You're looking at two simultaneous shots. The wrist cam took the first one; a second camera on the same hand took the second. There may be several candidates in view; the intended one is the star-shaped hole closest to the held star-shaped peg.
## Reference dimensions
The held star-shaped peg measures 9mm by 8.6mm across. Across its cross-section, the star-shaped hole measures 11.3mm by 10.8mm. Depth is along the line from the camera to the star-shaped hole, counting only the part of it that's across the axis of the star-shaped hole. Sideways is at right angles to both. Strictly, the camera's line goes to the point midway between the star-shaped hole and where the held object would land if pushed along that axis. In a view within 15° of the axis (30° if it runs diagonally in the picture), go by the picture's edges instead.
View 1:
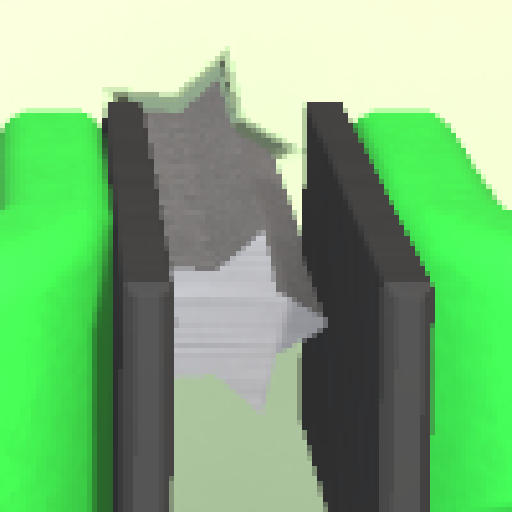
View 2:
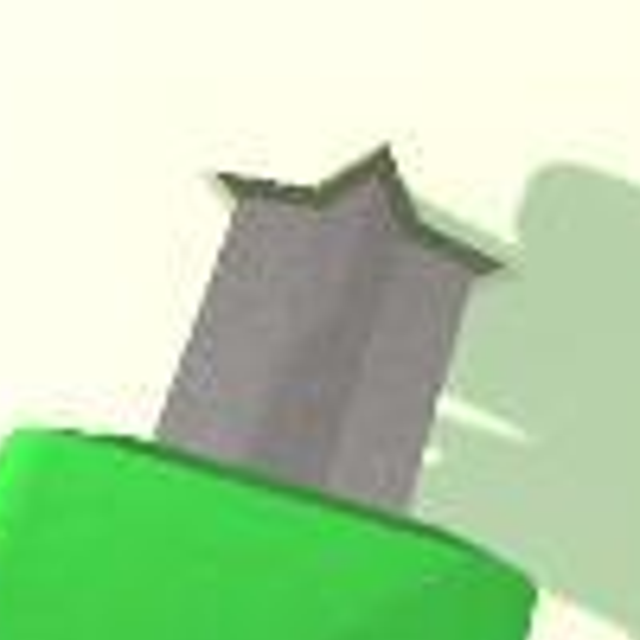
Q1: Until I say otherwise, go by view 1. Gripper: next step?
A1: It's lined up and straight, so push it straight in.
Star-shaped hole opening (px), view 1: (192, 152)
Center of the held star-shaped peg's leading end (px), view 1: (192, 153)
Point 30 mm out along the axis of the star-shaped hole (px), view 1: (230, 316)
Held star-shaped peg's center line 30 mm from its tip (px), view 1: (230, 317)
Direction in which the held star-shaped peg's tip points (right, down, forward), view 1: [0.00, -0.14, 0.99]
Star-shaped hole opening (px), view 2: (350, 258)
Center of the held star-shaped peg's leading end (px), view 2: (349, 260)
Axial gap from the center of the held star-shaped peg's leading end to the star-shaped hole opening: 0.1 mm
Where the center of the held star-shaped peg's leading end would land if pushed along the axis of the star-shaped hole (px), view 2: (350, 258)
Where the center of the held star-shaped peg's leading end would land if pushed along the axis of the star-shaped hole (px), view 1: (192, 152)
